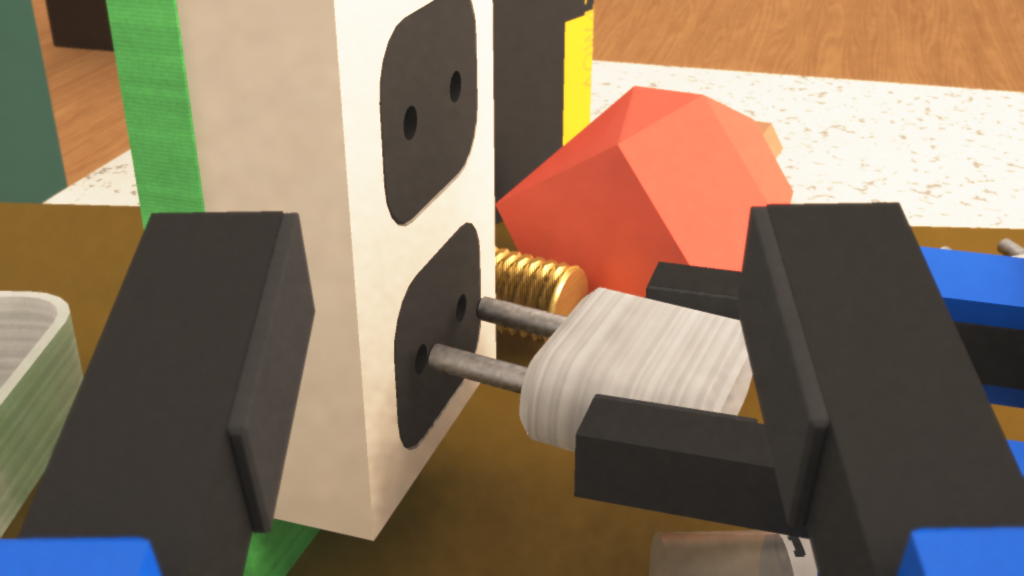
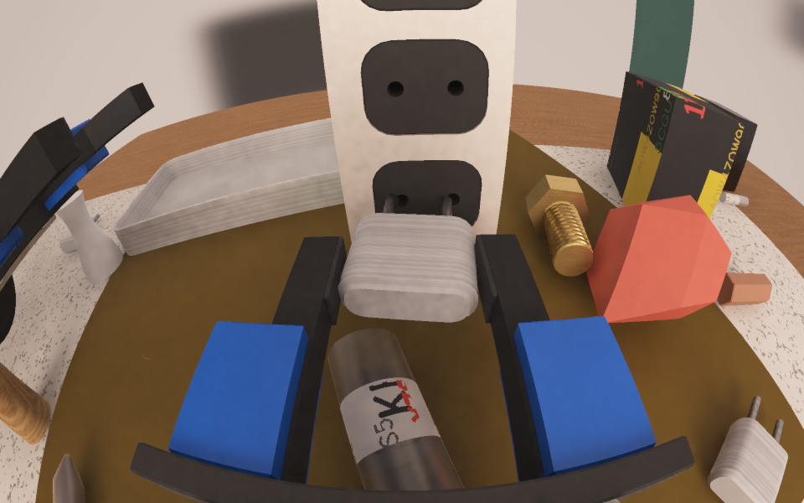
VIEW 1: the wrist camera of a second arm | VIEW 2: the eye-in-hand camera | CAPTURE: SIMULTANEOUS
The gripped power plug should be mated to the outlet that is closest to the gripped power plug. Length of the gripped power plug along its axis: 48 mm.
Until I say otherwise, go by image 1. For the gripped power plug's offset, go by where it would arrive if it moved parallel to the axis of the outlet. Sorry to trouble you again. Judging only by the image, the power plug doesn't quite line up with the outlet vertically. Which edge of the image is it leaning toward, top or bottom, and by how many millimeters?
Top, 0.8 mm

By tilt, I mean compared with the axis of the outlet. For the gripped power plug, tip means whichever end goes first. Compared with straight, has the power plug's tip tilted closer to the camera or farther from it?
Farther from the camera.

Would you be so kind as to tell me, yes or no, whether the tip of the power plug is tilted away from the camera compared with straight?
Yes

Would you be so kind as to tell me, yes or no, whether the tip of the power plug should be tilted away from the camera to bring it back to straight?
No

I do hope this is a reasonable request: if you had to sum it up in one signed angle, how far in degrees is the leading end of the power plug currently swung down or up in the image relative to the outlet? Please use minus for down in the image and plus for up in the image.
+5.0°

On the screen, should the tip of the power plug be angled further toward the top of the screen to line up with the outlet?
No

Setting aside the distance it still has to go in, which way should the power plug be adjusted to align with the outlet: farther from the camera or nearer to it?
Farther

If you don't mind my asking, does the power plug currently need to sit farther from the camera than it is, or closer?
farther
